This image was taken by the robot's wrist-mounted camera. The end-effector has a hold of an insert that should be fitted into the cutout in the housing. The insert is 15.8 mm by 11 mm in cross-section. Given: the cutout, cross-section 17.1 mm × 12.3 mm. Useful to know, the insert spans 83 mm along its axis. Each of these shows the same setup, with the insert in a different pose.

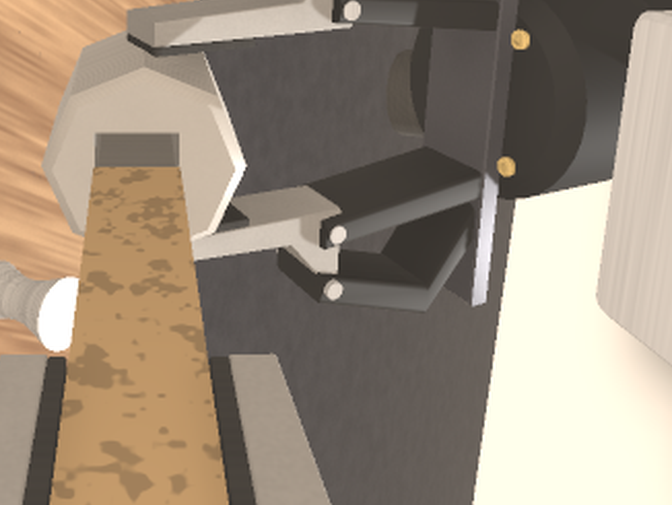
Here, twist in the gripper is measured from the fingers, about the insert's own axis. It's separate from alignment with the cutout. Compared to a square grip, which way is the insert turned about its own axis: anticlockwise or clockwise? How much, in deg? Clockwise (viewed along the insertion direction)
0°

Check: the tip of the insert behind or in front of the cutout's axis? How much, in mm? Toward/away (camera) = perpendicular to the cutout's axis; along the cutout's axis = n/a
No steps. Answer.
0.0 mm

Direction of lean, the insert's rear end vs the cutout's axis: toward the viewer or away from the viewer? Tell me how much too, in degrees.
0°
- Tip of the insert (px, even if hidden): [136, 193]

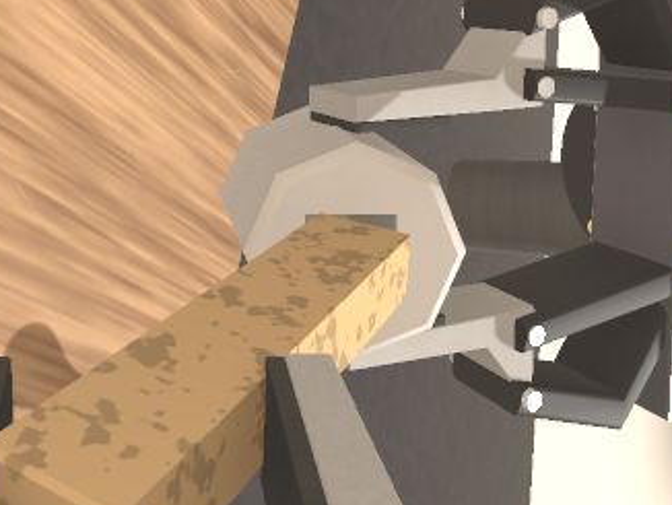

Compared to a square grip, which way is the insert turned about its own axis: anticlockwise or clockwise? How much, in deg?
3° clockwise

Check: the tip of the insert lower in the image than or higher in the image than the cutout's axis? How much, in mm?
2.4 mm higher

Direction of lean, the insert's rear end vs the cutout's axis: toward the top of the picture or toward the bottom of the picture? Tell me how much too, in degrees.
1° down
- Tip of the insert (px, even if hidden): [362, 253]

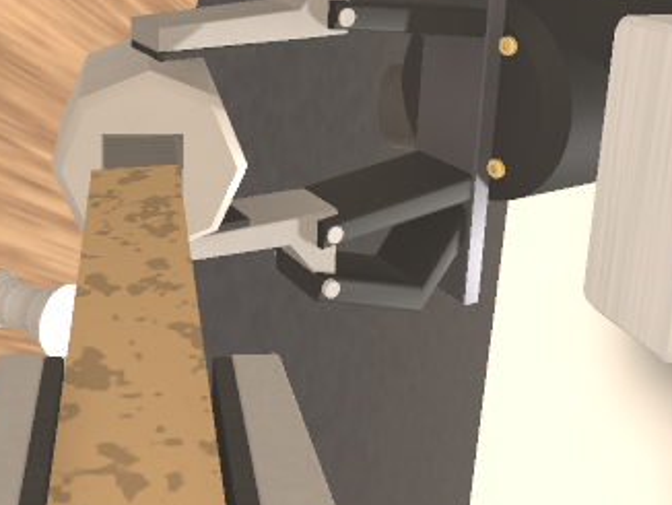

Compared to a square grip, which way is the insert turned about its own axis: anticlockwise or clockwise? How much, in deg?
4° anticlockwise

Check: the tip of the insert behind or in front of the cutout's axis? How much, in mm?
2.1 mm in front

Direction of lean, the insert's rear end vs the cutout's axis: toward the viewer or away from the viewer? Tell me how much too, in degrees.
1° away
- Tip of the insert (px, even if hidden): [136, 193]

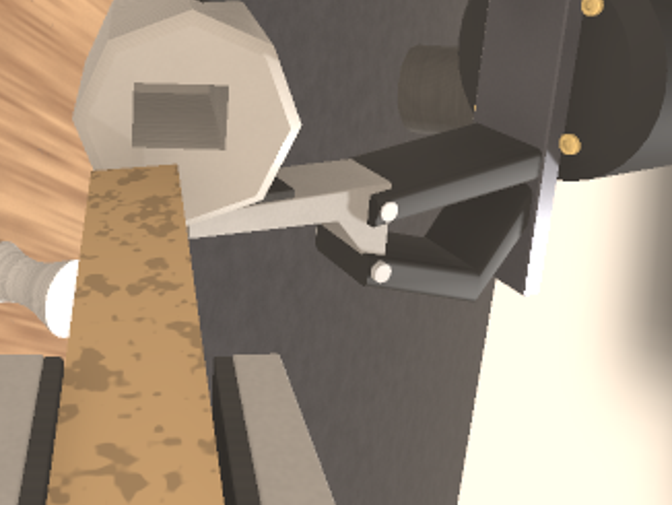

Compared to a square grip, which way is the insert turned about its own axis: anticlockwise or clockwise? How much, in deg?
5° anticlockwise

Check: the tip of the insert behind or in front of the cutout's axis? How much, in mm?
14.1 mm behind

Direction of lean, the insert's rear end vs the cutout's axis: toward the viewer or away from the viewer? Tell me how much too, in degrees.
0°
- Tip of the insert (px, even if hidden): [136, 193]

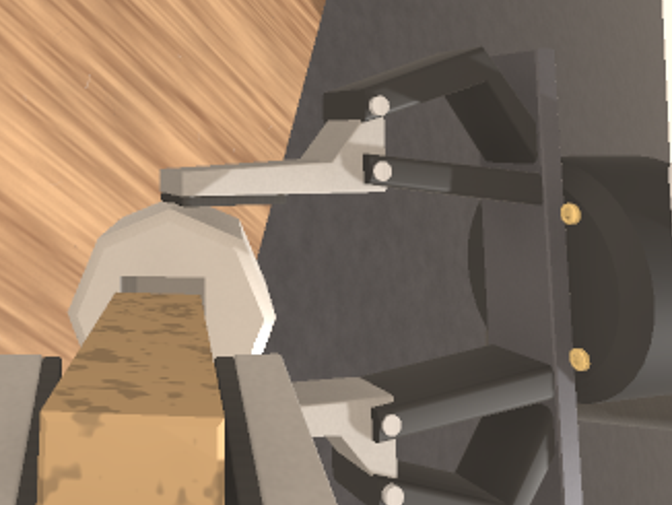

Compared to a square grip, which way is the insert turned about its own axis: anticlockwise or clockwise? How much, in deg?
1° clockwise

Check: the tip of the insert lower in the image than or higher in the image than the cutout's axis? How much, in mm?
0.3 mm lower

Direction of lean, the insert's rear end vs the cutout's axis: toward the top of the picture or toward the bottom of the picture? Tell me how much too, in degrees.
4° up
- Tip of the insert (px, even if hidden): [157, 323]

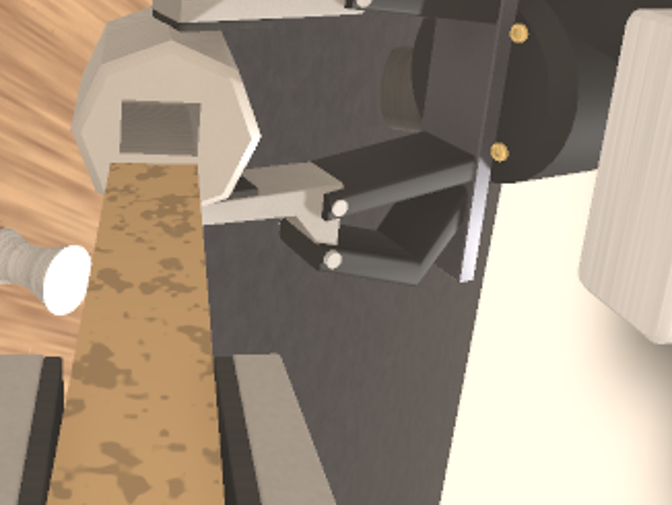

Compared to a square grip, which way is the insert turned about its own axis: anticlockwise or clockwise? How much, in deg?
0°

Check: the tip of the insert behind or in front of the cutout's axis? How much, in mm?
1.2 mm behind

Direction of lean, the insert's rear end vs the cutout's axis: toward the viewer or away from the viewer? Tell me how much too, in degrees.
0°
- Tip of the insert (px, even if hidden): [153, 189]

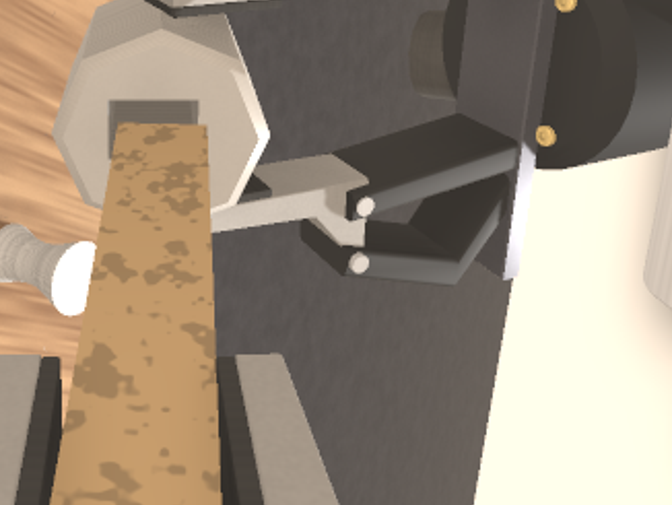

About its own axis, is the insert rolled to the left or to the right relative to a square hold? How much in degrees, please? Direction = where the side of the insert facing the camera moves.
0°

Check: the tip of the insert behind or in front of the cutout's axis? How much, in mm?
0.4 mm behind

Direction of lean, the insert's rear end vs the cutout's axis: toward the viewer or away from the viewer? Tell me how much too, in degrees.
6° away
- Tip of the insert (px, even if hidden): [162, 149]

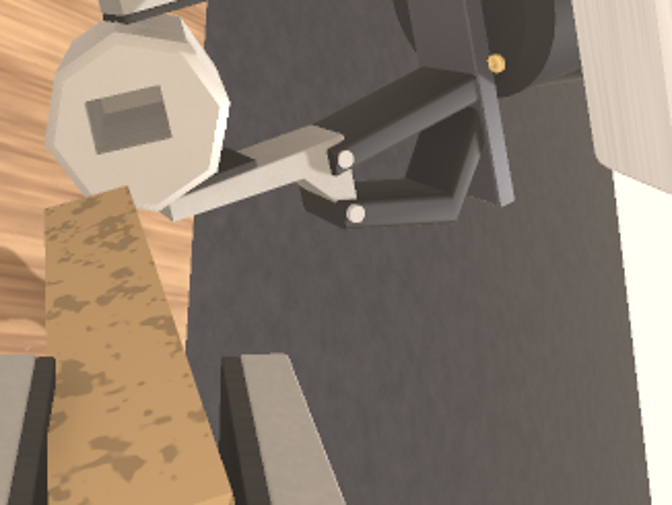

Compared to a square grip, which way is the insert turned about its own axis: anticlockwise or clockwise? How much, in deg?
14° anticlockwise

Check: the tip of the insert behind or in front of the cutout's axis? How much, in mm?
12.2 mm behind

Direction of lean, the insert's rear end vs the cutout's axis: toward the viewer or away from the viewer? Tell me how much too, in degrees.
3° toward
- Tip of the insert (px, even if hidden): [93, 223]
